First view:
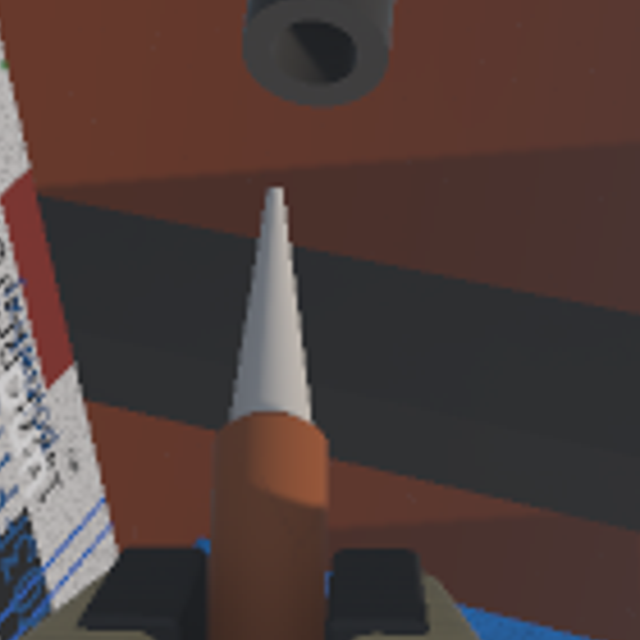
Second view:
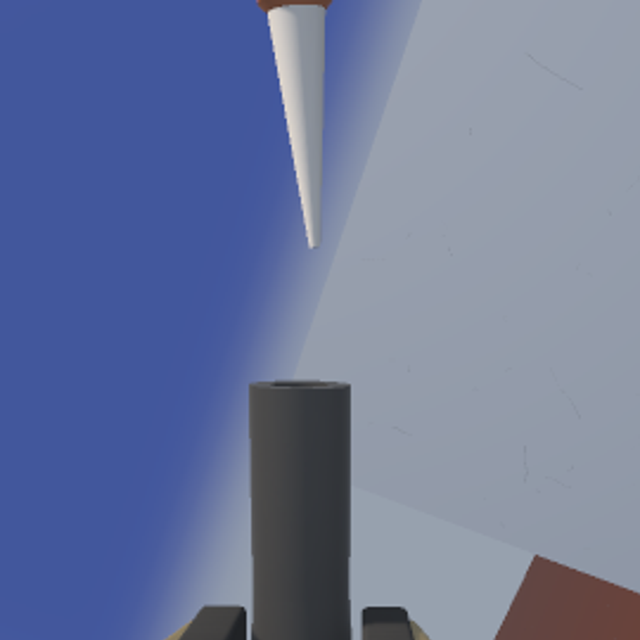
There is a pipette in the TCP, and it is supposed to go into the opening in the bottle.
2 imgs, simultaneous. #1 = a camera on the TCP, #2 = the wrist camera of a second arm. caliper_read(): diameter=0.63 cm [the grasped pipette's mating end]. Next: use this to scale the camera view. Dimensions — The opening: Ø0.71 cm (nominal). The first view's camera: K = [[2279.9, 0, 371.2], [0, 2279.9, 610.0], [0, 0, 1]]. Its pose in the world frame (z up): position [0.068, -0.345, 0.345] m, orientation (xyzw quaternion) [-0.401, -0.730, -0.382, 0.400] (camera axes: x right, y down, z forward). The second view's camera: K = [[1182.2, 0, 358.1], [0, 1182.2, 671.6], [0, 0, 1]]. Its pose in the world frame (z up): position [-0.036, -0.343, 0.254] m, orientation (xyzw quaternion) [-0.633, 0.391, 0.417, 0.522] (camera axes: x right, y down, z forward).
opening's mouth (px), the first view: [314, 53]
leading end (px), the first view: [274, 192]
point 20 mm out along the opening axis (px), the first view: [292, 235]
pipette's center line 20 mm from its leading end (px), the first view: [271, 392]
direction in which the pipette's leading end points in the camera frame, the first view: [-0.01, -0.84, 0.54]
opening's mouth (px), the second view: [299, 384]
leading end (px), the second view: [315, 247]
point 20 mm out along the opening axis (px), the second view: [298, 203]
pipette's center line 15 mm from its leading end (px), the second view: [303, 103]
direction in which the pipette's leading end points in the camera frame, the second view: [0.07, 0.95, 0.30]
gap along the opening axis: 15.3 mm
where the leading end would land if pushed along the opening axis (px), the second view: [315, 384]
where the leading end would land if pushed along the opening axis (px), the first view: [292, 54]
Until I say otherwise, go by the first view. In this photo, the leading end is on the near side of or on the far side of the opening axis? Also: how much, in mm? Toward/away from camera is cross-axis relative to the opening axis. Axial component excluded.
0.4 mm to the far side
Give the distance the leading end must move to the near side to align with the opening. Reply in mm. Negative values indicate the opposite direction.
0.4
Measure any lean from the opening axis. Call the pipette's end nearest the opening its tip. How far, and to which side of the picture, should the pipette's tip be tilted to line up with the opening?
5° to the right
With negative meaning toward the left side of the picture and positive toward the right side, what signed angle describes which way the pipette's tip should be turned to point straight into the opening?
+5°
